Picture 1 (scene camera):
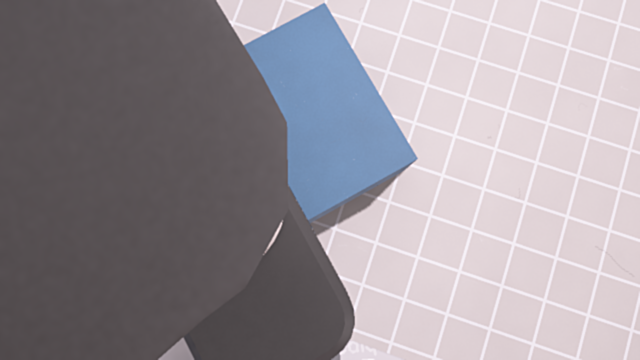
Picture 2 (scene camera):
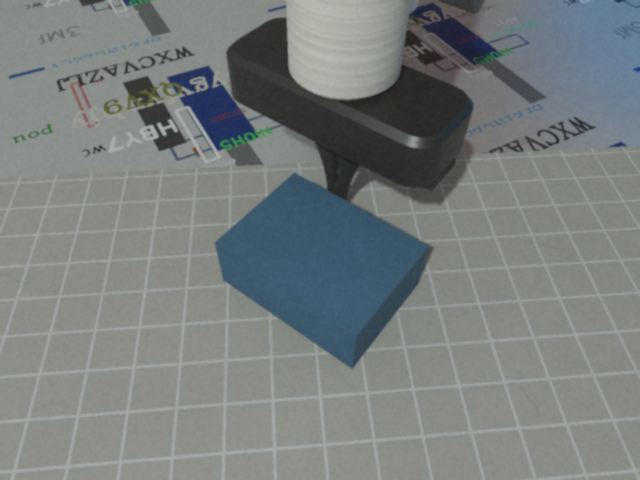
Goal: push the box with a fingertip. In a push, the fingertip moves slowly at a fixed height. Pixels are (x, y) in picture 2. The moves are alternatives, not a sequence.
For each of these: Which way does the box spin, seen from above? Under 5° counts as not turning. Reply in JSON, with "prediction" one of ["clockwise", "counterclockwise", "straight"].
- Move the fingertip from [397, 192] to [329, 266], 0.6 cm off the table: {"prediction": "straight"}
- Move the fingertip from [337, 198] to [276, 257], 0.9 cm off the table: {"prediction": "counterclockwise"}
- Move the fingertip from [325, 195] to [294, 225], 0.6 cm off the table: {"prediction": "counterclockwise"}
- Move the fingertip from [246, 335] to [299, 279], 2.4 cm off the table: {"prediction": "straight"}
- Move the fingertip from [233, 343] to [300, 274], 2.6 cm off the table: {"prediction": "straight"}
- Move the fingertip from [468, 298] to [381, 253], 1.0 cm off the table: {"prediction": "counterclockwise"}
